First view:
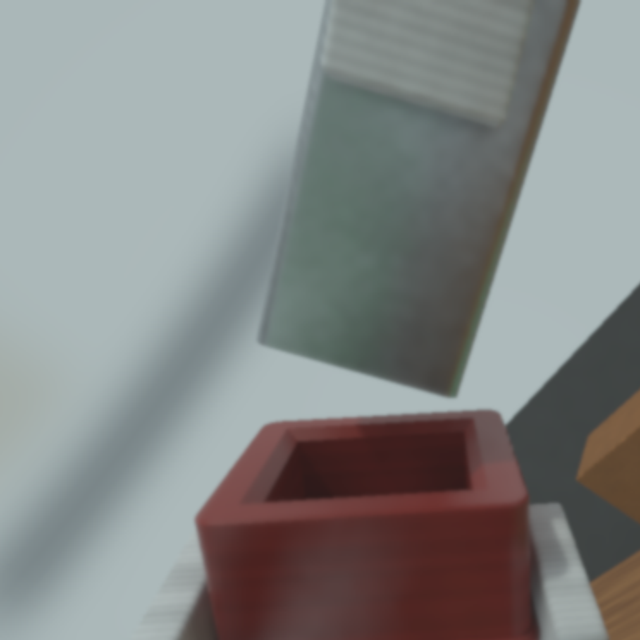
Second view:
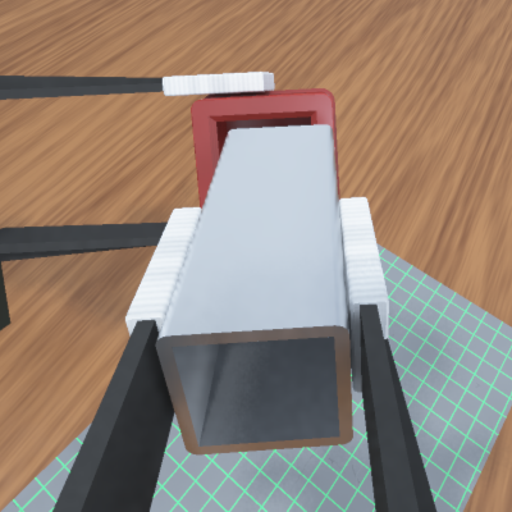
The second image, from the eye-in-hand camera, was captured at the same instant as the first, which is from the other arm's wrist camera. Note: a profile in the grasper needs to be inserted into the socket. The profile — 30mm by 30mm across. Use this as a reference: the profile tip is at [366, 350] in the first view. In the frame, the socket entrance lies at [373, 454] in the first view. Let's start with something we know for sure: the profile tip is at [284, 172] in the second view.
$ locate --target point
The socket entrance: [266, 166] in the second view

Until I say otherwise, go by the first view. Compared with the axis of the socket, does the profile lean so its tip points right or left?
left
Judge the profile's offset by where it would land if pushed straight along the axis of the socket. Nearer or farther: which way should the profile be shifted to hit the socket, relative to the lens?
Nearer
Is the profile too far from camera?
Yes
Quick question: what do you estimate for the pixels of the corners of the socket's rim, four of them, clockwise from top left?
[296, 430], [463, 421], [473, 484], [256, 498]
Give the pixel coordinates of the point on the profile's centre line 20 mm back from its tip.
[398, 227]
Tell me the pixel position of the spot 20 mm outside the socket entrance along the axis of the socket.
[361, 331]
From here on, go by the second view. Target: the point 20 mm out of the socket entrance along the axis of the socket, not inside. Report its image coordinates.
[259, 177]
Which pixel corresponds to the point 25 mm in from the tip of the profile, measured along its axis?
[279, 221]
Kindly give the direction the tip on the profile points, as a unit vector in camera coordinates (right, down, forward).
[-0.05, -0.48, 0.88]
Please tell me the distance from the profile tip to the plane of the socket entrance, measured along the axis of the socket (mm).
15.8
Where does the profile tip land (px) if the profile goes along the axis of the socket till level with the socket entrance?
[287, 164]
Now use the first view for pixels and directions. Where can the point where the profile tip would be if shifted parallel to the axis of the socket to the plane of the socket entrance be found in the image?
[375, 441]
